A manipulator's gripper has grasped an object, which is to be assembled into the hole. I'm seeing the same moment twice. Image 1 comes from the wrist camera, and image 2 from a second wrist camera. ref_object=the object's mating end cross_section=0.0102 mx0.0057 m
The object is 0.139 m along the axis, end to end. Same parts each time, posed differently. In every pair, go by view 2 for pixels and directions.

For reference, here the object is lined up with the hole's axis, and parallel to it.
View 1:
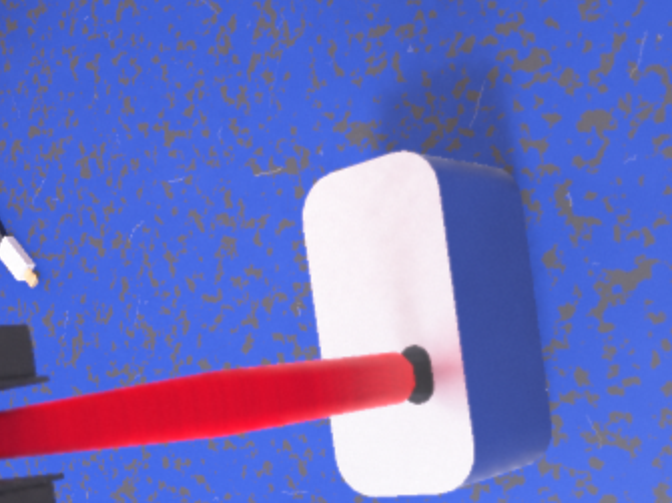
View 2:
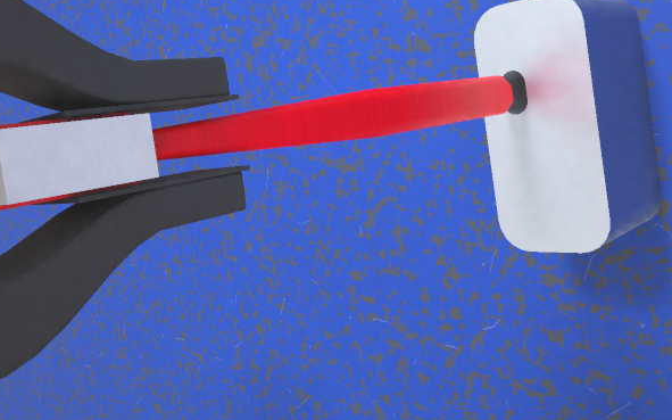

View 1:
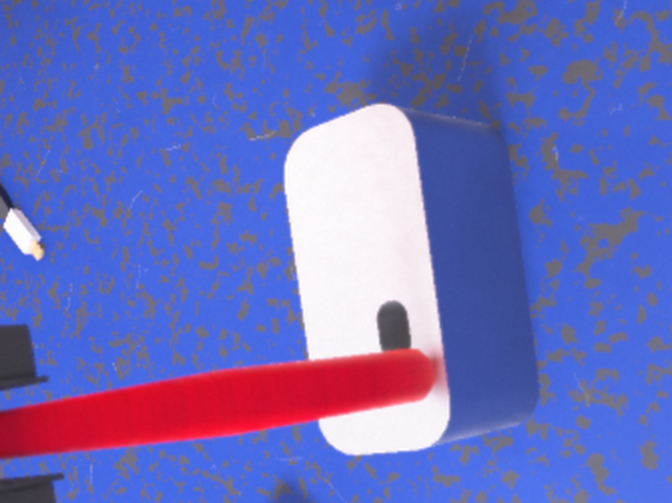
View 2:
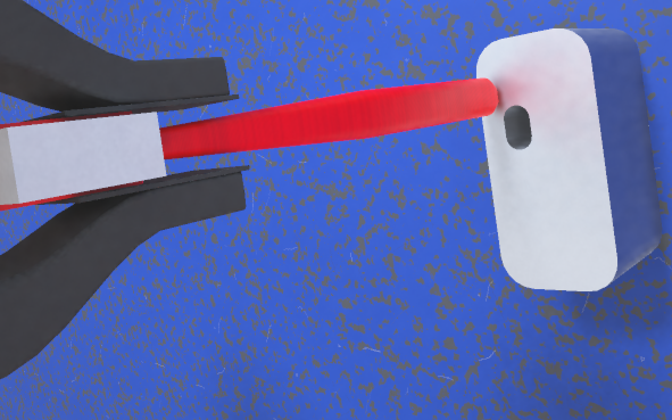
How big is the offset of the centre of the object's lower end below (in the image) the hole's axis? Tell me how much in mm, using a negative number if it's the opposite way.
-9.6

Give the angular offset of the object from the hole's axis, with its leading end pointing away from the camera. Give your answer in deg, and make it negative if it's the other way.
0

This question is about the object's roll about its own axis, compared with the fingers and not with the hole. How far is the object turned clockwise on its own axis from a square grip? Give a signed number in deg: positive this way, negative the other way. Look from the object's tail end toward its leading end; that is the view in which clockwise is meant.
0

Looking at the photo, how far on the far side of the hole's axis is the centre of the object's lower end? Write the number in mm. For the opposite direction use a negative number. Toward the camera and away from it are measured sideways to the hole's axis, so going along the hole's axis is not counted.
5.6

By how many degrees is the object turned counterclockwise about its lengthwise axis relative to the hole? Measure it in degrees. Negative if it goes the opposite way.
0
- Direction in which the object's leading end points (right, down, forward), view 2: [0.65, -0.12, 0.75]
